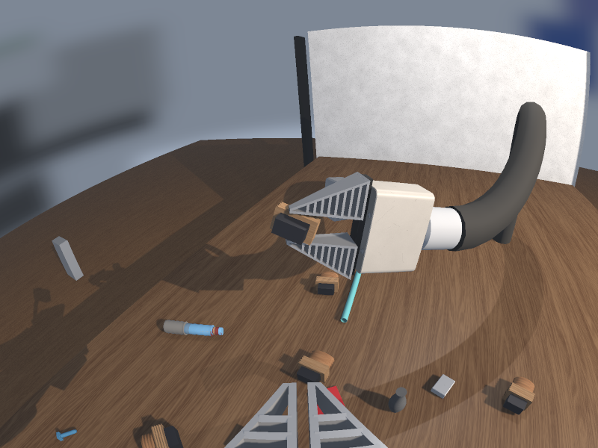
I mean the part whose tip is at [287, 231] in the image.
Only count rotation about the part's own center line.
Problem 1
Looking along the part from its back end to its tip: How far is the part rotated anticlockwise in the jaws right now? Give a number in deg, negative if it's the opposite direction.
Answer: 11
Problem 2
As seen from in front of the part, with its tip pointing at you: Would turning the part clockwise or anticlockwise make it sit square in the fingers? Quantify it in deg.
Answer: 11 deg anticlockwise
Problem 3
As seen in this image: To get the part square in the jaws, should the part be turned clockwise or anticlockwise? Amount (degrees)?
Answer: 11 deg anticlockwise
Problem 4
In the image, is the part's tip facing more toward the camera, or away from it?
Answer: Toward
